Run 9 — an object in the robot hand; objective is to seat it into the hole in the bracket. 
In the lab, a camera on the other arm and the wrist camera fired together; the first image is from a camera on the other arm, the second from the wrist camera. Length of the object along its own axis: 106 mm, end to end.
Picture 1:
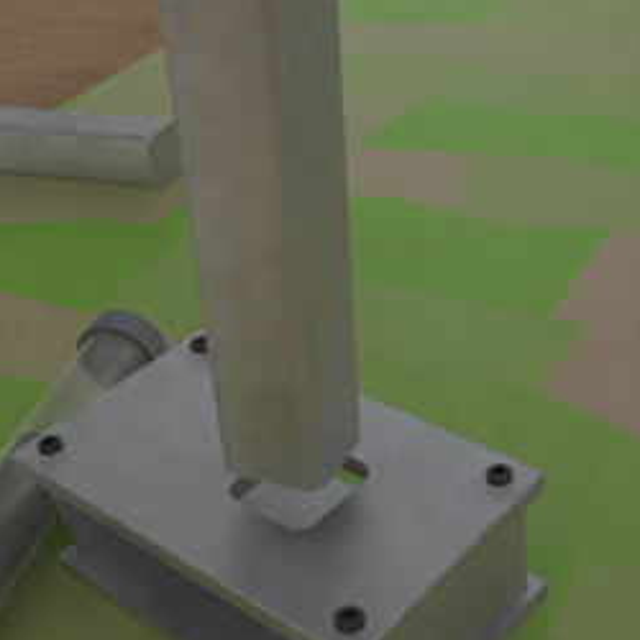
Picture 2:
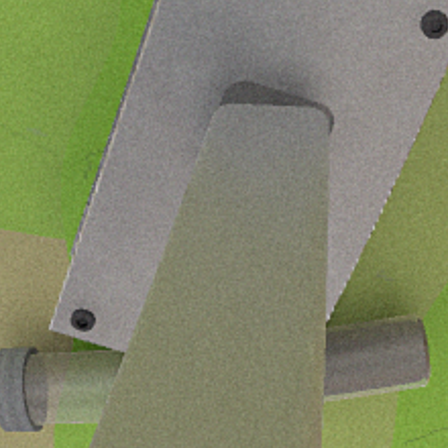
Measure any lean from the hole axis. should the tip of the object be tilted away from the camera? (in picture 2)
no
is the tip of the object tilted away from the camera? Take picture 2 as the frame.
yes
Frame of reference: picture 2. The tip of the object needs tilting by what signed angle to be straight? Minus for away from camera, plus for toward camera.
+3°
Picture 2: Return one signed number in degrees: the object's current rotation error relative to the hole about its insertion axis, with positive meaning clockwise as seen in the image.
-18
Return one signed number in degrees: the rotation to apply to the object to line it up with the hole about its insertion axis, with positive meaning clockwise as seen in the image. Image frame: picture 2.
18
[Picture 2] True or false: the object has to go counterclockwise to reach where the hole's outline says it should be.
False.
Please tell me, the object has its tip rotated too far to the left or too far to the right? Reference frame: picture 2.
Too far to the right.
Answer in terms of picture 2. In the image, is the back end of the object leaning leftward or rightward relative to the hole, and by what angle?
Leftward, 7°
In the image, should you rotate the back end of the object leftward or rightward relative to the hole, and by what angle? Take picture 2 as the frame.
Rightward, 7°
